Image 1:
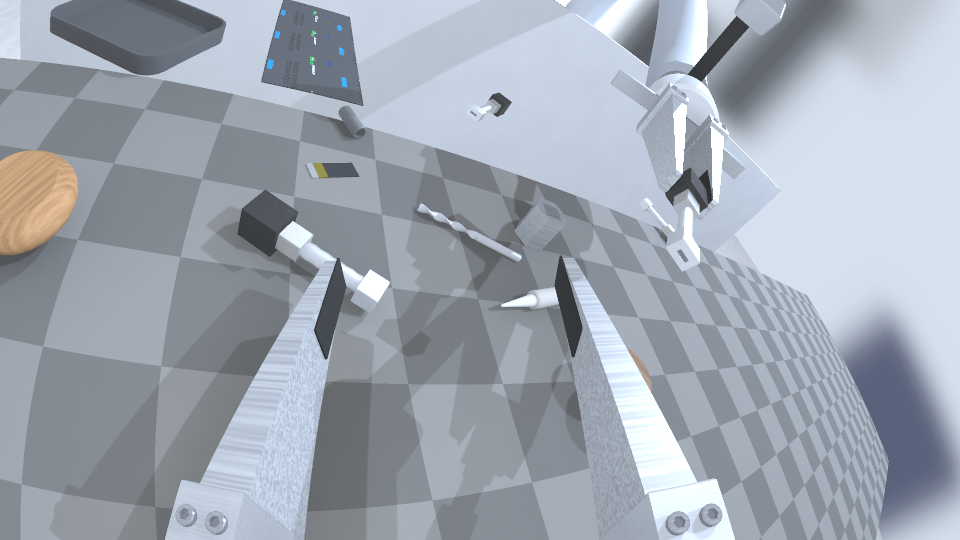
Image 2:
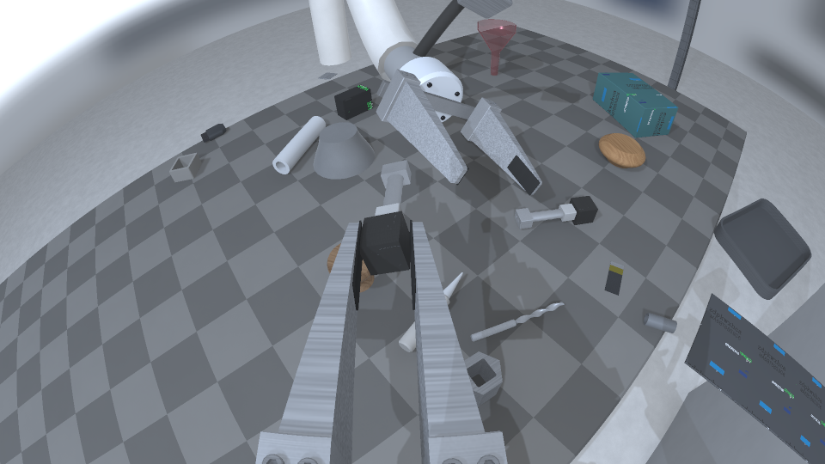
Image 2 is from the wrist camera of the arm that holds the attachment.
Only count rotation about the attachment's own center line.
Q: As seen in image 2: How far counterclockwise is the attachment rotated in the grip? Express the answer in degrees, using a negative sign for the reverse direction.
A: 16

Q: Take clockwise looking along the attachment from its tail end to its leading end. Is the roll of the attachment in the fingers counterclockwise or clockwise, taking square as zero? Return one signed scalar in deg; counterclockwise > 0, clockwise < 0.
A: 16

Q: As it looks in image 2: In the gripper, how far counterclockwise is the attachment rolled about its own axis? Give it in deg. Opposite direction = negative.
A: 16
